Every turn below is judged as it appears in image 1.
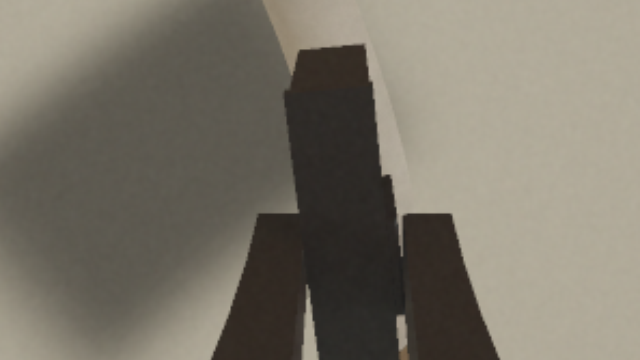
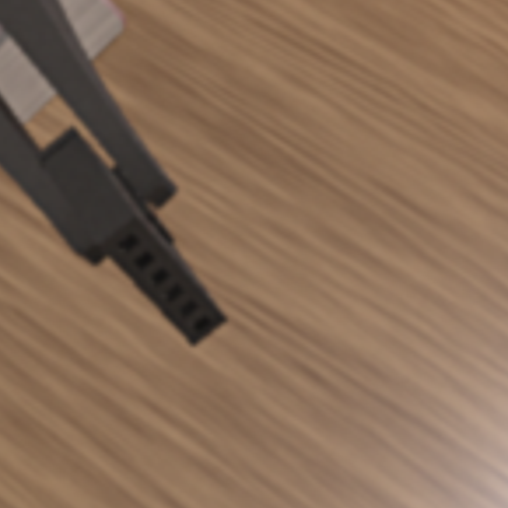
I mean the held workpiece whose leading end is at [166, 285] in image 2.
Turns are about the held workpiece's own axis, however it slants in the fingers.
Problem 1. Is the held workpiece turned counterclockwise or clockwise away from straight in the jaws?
Counterclockwise
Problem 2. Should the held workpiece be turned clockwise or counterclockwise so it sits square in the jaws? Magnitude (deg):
6° clockwise
